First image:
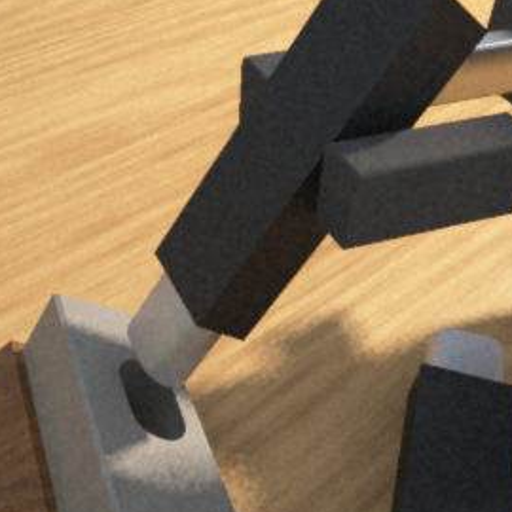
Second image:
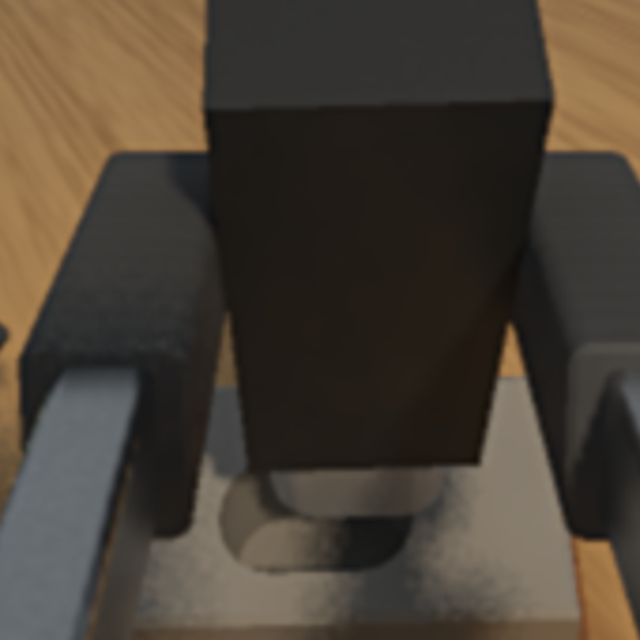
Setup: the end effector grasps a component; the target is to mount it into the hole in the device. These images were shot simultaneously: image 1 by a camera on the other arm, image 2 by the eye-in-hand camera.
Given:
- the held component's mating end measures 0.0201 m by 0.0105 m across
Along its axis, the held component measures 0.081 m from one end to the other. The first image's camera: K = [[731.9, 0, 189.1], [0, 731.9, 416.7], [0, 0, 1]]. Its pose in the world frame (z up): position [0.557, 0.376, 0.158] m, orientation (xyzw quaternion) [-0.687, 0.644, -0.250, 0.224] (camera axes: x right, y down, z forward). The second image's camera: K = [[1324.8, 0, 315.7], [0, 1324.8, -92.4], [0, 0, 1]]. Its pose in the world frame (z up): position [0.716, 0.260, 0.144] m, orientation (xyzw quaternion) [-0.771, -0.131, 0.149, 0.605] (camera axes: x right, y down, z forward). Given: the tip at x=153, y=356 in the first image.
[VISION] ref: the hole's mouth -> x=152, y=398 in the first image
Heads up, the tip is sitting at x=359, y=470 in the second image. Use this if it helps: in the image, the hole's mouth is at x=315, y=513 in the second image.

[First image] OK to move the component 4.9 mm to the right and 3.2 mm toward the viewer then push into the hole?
Not yet. Tilt the component's rear end 6° toward the viewer, pivoting on its tip. Then make that move, and guide it straight in.
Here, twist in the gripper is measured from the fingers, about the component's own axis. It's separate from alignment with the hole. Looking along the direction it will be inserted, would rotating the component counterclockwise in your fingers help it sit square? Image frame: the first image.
No
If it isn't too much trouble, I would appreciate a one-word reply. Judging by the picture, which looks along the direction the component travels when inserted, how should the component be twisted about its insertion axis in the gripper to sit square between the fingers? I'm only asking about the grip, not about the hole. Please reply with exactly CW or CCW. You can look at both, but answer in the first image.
CW
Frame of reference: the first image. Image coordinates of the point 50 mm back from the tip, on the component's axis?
x=302, y=150
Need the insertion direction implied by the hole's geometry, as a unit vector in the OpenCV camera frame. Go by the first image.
[-0.51, 0.64, 0.57]
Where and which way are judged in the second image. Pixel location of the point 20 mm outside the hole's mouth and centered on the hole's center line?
x=299, y=432
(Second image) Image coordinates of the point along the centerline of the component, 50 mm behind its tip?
x=366, y=251
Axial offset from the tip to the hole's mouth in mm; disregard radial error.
6.7 mm
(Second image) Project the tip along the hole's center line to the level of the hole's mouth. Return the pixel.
x=363, y=496
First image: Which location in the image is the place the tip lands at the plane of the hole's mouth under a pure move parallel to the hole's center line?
x=138, y=378
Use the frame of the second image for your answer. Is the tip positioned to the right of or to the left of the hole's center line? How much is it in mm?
Right, 5.8 mm
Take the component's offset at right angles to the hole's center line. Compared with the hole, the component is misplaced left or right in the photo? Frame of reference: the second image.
Right
